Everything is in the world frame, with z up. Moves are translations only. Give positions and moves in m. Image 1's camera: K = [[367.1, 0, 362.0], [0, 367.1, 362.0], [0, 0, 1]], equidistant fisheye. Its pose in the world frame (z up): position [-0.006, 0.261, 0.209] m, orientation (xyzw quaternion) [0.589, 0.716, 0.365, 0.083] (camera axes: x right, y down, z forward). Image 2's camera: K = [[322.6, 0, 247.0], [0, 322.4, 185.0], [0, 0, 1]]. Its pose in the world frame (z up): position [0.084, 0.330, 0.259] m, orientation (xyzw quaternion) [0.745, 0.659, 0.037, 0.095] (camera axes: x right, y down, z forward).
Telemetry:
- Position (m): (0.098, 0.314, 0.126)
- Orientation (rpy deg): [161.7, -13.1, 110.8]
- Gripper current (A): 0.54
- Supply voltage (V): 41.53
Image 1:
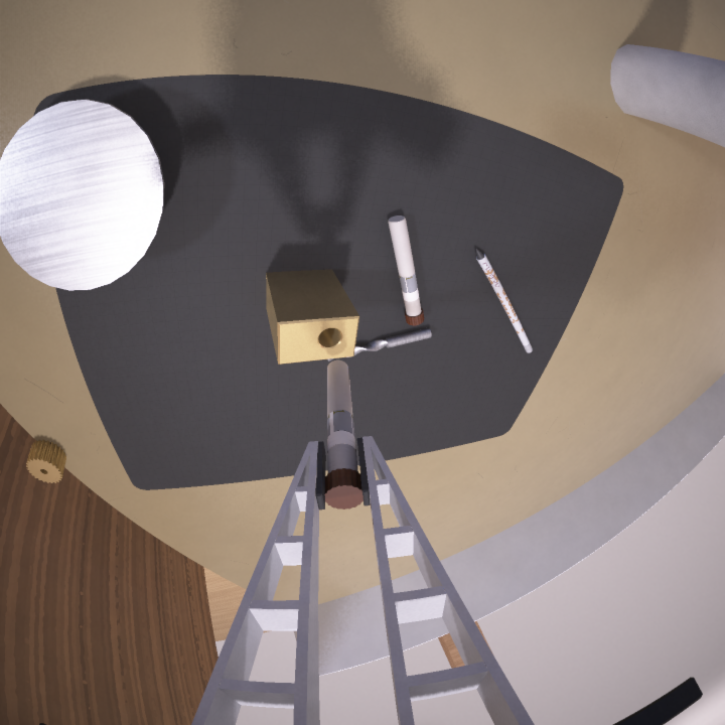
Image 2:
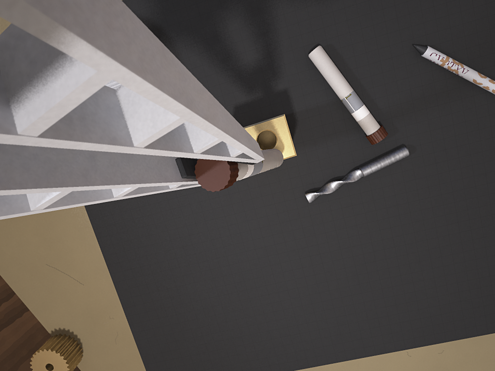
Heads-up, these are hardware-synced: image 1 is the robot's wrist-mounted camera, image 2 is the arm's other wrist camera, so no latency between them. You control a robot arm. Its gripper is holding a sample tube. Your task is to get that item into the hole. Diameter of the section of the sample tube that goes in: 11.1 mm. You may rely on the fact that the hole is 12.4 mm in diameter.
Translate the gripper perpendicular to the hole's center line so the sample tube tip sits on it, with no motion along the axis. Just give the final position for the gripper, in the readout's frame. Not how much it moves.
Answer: (0.088, 0.310, 0.126)

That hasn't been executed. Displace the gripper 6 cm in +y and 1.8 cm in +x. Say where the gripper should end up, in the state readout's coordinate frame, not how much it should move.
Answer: (0.116, 0.374, 0.126)
